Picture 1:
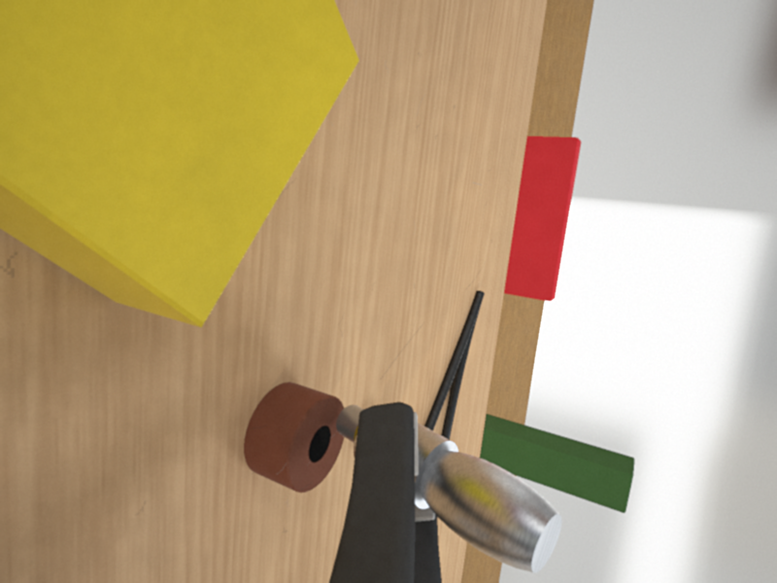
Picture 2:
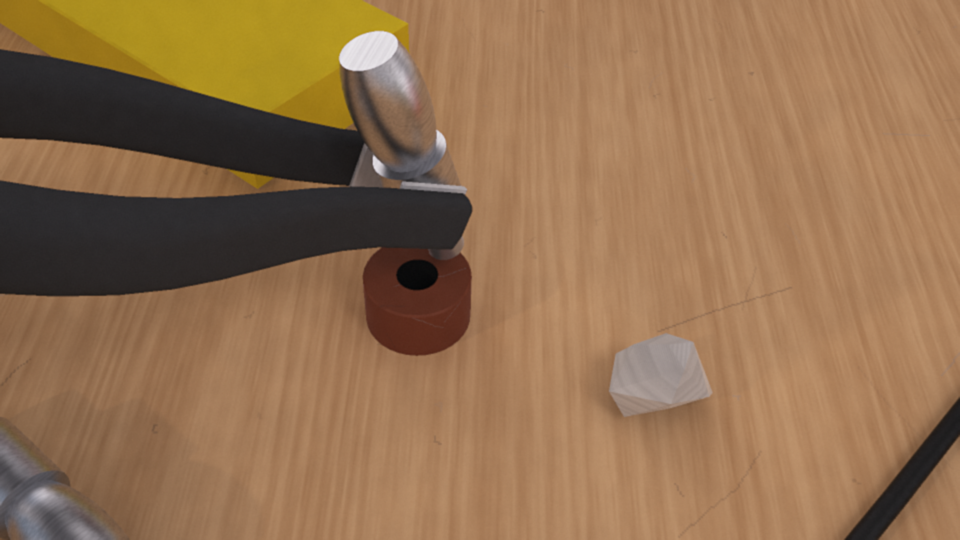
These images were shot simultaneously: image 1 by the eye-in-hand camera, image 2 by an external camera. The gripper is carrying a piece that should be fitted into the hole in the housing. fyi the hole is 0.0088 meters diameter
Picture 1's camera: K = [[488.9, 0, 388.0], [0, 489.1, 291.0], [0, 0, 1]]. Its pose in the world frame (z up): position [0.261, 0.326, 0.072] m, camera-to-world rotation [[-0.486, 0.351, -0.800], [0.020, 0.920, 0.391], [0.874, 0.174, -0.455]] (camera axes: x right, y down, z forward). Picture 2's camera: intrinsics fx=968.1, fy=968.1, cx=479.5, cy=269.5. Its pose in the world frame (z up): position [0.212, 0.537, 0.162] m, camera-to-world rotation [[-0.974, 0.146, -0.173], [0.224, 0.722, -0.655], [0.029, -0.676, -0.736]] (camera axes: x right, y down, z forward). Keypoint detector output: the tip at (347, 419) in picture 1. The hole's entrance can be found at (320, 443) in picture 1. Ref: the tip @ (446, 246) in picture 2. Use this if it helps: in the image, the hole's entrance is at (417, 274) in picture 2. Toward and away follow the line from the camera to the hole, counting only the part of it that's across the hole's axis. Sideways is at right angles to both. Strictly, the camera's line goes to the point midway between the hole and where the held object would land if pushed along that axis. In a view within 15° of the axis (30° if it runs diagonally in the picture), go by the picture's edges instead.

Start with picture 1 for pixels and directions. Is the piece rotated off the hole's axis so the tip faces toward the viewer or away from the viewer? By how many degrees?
Away, 12 degrees
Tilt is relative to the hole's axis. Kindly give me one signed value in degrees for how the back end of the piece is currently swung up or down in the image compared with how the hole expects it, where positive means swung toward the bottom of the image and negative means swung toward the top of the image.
+10°
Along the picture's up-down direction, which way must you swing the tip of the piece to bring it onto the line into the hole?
Downward
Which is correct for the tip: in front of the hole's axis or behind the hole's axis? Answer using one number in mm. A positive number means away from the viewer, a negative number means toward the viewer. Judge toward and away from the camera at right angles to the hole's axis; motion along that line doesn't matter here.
2.4
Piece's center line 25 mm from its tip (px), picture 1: (428, 469)
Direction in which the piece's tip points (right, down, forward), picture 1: [-0.71, -0.24, 0.66]
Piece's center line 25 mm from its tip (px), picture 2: (412, 161)
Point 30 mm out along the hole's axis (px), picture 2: (414, 165)
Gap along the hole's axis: 3.4 mm
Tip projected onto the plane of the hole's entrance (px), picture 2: (446, 257)
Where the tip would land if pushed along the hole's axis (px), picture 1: (336, 415)
